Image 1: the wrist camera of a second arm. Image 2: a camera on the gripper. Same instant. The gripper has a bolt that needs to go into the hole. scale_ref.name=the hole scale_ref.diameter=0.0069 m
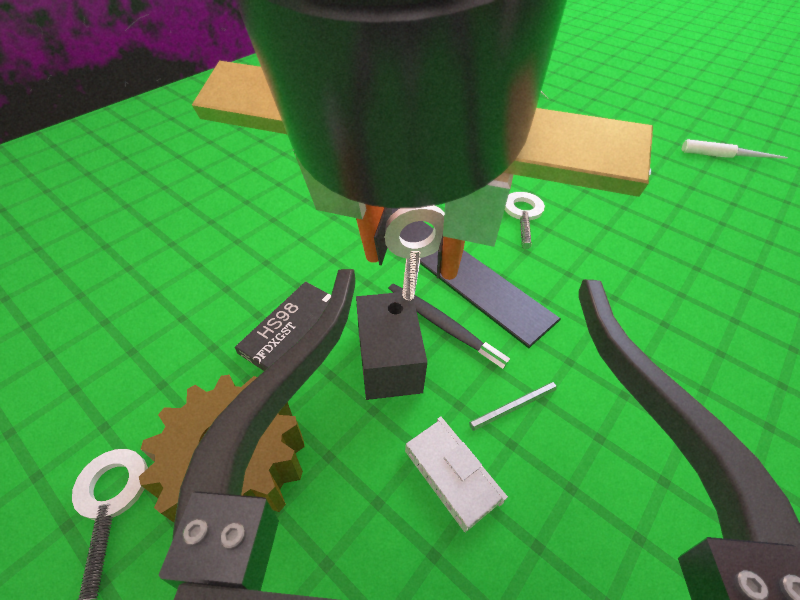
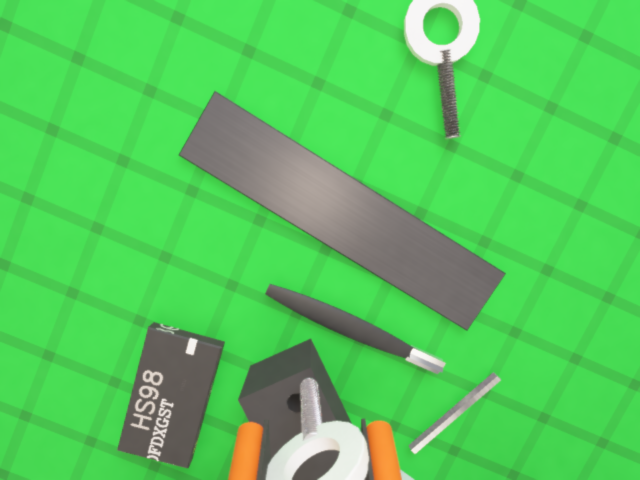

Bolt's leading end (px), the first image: (408, 296)
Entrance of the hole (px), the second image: (297, 403)
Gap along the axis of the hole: 2 mm
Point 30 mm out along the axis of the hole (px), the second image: (292, 461)
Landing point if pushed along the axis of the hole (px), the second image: (309, 382)
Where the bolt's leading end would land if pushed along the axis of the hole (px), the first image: (408, 299)
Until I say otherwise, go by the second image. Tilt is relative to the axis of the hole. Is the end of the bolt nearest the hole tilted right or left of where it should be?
left
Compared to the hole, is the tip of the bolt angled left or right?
Left.
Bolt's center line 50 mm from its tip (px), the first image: (419, 212)
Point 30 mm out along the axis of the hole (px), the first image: (396, 262)
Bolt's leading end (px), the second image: (309, 385)
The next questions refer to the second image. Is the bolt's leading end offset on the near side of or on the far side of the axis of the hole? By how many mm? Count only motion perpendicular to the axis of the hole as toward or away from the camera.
Near side, 7 mm
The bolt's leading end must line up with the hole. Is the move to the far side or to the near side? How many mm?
Far side, 7 mm
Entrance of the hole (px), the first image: (395, 308)
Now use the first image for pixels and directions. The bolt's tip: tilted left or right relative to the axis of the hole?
Left
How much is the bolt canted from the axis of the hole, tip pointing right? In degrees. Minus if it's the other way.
-3
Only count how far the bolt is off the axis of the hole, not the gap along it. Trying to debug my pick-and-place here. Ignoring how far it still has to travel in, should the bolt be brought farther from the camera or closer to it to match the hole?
Closer
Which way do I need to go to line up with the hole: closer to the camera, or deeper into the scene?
Closer to the camera.
